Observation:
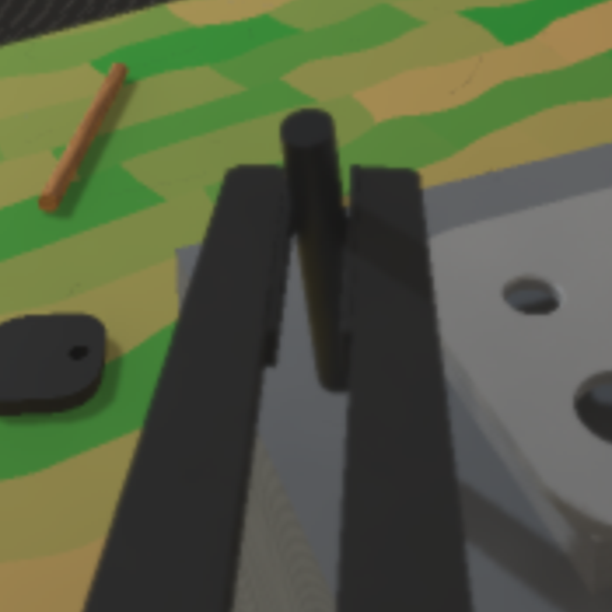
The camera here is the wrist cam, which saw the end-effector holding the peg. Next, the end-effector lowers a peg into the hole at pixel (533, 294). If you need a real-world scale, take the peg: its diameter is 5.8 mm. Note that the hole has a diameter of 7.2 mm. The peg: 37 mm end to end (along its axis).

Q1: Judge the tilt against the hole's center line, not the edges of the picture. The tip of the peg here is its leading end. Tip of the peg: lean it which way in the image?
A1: Left
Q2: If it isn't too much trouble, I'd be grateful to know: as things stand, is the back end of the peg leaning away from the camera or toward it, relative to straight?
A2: Toward
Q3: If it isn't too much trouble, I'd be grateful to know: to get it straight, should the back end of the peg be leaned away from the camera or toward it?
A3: Away
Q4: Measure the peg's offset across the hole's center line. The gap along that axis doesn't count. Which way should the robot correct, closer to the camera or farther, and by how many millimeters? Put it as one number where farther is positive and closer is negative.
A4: +16 mm
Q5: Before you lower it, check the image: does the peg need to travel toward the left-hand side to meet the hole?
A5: No
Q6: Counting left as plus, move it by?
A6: -23 mm
